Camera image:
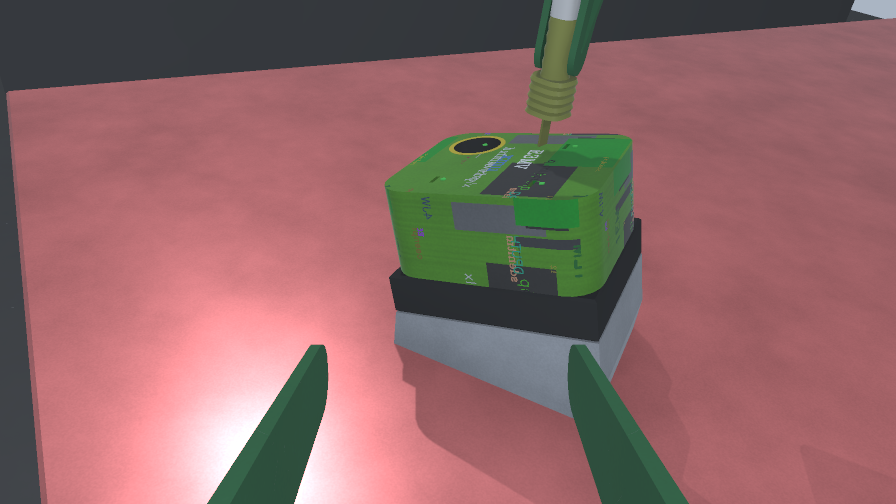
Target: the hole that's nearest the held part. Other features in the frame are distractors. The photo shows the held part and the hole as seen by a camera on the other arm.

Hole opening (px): (566, 146)
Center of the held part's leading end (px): (542, 145)
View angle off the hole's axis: 72°
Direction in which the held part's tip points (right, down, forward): [-0.09, 0.83, 0.55]
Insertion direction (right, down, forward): [0.14, 0.88, 0.44]
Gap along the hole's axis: 2.5 mm
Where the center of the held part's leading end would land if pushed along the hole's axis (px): (542, 151)
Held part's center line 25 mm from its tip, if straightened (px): (536, 79)
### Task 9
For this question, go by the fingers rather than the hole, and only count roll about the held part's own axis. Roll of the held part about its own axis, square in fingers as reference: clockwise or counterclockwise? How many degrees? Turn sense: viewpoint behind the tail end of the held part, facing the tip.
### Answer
Unclear from this view: probably between 27° clockwise and 7° counterclockwise. I'd look again from closer, or from another side.
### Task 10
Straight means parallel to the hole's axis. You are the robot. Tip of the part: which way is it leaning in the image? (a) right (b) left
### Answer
b
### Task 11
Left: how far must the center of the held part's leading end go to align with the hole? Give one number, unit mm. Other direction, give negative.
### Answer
-9.0
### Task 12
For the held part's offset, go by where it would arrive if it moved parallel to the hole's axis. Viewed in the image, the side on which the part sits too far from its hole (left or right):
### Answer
Left
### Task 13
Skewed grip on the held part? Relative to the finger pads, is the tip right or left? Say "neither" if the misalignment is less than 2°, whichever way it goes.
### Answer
neither
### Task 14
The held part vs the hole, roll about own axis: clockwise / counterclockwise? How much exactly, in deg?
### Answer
Can't tell exactly from this view: somewhere between 23° clockwise and 11° counterclockwise. I'd look again from closer, or from another side.
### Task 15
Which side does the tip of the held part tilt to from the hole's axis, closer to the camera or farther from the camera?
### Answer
Farther
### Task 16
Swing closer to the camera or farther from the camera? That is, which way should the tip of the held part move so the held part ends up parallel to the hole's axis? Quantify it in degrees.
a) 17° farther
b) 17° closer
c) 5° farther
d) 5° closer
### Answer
d
